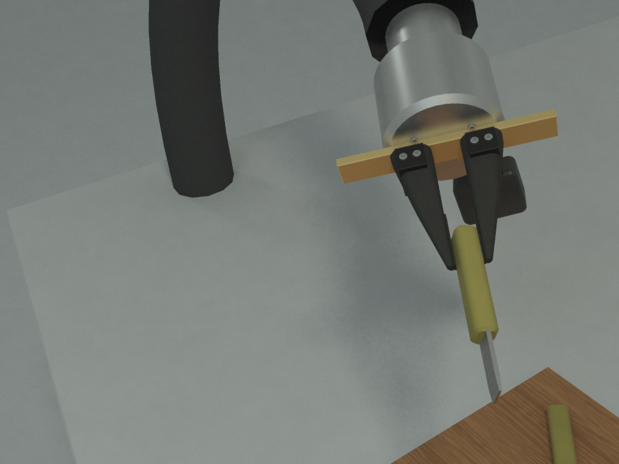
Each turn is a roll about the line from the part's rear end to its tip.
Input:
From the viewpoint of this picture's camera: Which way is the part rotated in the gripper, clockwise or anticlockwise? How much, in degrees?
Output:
19.8° clockwise
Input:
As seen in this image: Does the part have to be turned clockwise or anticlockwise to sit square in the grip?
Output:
anticlockwise
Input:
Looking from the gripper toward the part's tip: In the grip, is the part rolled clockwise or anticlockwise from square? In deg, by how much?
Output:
19.8° anticlockwise
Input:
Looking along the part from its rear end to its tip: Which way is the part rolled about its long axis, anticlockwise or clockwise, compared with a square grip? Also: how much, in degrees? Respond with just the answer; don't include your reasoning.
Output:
19.8° anticlockwise
